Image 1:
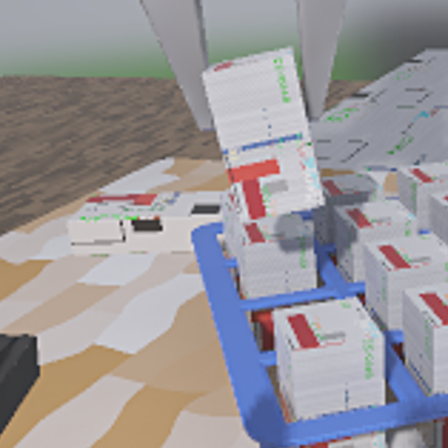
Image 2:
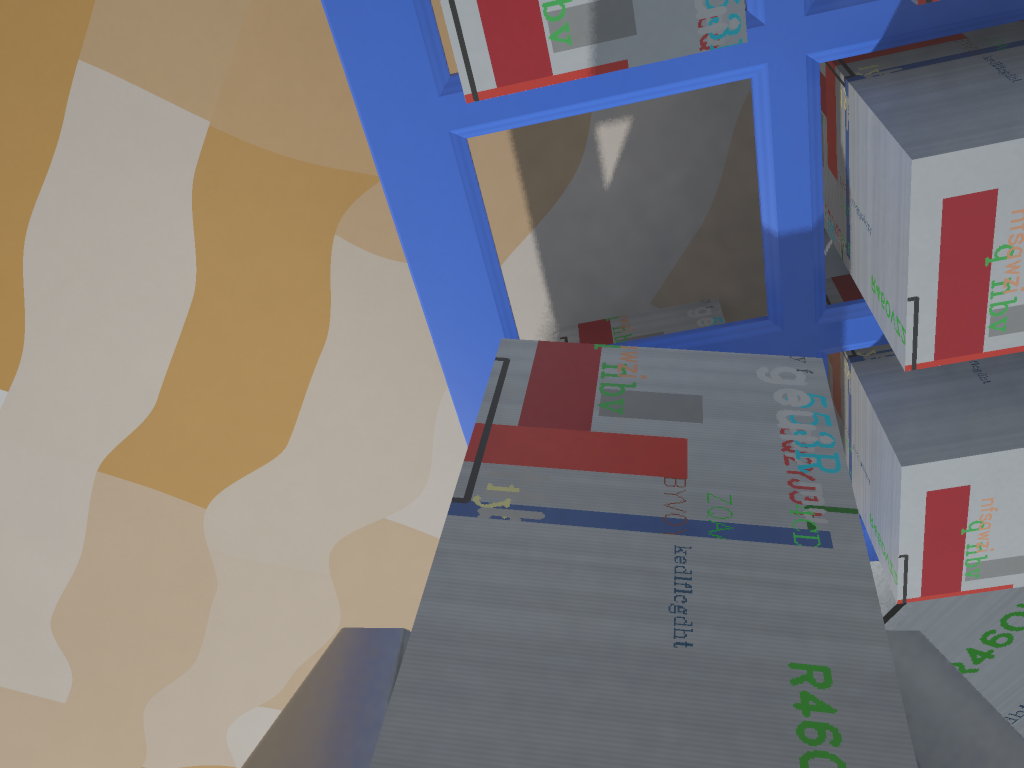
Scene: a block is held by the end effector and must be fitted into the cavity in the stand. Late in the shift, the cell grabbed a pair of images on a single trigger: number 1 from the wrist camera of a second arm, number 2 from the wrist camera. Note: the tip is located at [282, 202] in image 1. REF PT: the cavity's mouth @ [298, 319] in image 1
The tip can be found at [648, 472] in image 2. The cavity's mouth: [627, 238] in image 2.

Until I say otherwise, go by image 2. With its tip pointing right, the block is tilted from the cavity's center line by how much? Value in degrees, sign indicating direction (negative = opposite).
+7
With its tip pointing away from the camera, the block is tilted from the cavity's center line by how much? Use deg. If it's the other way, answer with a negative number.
+5
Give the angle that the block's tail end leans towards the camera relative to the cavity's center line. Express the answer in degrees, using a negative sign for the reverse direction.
+5
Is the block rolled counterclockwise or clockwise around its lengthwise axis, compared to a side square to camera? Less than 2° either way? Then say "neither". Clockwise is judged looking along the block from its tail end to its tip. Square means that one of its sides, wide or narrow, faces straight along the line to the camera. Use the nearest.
neither
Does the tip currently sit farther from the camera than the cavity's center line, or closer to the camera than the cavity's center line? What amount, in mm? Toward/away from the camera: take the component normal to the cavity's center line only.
0.2 mm farther
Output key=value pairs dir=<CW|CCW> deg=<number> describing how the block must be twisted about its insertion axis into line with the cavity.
dir=CCW deg=11
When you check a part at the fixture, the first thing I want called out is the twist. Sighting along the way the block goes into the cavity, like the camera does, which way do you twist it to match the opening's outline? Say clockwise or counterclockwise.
counterclockwise
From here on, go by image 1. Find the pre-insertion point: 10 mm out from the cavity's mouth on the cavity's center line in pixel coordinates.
[296, 293]
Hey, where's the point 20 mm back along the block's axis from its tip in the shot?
[268, 140]
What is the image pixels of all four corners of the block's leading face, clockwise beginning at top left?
[244, 200], [321, 183], [324, 204], [240, 222]
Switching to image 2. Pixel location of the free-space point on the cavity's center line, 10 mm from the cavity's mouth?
[636, 279]
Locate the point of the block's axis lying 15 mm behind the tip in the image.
[642, 594]
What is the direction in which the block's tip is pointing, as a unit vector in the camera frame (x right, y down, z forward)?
[0.15, -0.55, 0.82]
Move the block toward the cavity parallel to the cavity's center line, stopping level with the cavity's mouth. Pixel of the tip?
[609, 243]
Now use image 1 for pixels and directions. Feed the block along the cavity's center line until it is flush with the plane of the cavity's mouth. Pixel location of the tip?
[292, 320]
